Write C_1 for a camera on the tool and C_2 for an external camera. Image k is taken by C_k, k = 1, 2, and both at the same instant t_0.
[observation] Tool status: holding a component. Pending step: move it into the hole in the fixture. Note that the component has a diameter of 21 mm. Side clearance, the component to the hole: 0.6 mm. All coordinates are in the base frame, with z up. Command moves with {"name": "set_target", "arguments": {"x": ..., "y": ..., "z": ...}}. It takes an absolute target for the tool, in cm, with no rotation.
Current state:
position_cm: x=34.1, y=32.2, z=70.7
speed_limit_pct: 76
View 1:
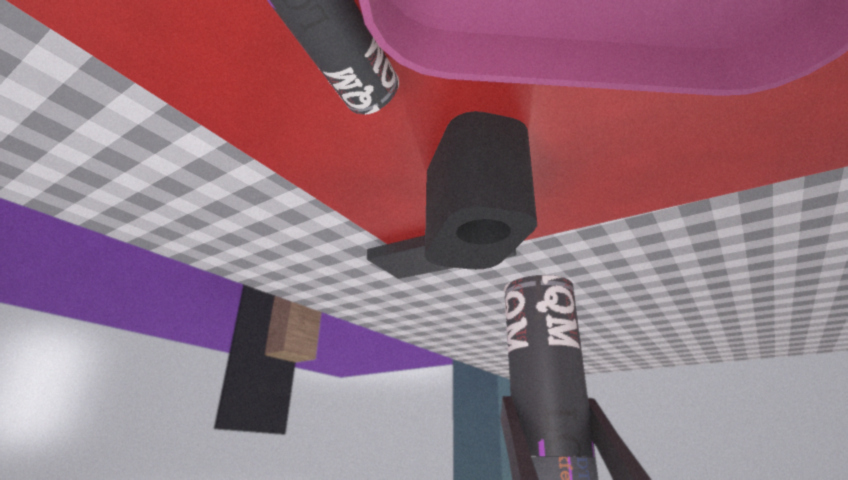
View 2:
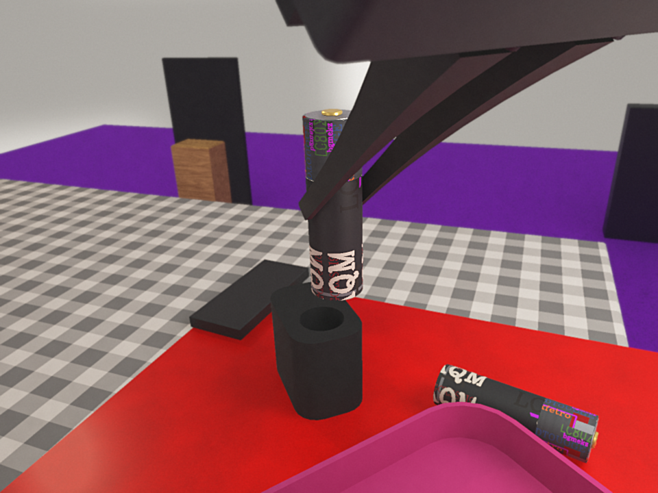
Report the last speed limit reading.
76%

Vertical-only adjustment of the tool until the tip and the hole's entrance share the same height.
{"name": "set_target", "arguments": {"x": 34.1, "y": 32.2, "z": 67.2}}

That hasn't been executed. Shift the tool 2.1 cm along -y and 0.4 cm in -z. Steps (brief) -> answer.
Now at x=34.1, y=32.2, z=70.7
Move by x=0.0, y=-2.1, z=-0.4
x: 34.1 + 0.0 = 34.1
y: 32.2 - 2.1 = 30.1
z: 70.7 - 0.4 = 70.3
So: {"name": "set_target", "arguments": {"x": 34.1, "y": 30.1, "z": 70.3}}
